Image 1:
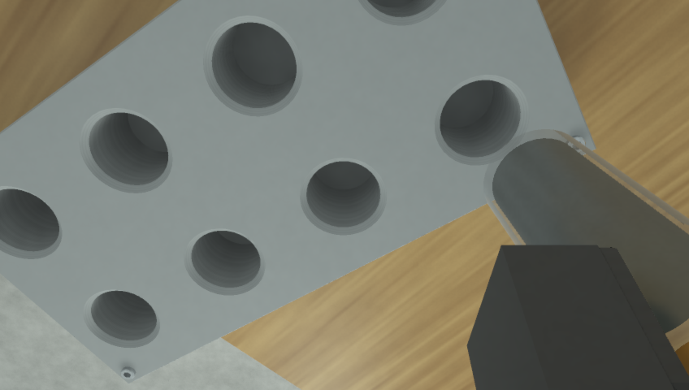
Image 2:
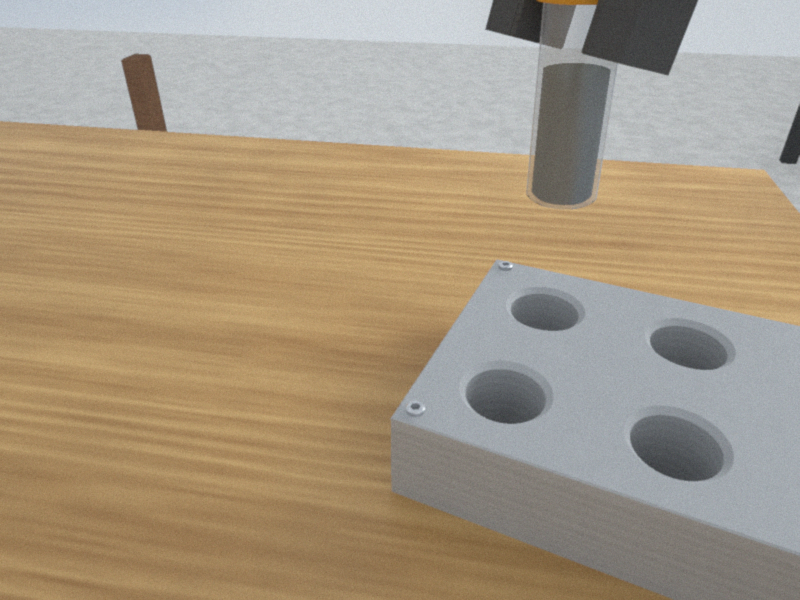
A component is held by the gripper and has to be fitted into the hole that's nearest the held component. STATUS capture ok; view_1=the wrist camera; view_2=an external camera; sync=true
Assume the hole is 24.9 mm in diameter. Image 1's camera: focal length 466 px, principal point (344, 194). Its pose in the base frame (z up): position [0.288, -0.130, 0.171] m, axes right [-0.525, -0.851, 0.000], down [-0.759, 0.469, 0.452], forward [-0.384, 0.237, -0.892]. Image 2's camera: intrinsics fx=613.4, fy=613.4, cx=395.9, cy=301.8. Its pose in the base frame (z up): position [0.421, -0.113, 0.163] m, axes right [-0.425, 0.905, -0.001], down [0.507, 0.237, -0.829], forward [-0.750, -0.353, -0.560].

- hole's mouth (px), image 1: (481, 122)
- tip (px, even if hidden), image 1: (533, 177)
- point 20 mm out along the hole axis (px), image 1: (501, 145)
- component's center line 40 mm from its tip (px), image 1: (646, 293)
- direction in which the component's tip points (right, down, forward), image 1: [-0.03, -0.44, 0.90]
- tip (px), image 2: (560, 196)
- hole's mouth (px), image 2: (545, 307)
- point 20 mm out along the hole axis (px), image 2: (552, 260)
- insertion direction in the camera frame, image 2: [0.00, 0.83, 0.56]
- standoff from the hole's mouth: 45.4 mm
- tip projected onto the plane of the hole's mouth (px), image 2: (542, 310)
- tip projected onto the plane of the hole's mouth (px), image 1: (479, 114)
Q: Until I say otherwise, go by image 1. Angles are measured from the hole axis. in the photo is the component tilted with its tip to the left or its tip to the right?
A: left
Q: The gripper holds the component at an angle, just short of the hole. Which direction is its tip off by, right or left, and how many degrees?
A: Left, 2 degrees
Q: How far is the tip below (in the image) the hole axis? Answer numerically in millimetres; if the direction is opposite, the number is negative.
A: -2.3
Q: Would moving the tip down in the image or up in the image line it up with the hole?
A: down
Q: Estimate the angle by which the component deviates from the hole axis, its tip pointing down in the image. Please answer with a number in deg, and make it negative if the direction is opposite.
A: +1
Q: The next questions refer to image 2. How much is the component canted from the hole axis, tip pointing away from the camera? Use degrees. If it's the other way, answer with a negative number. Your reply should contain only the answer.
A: -1
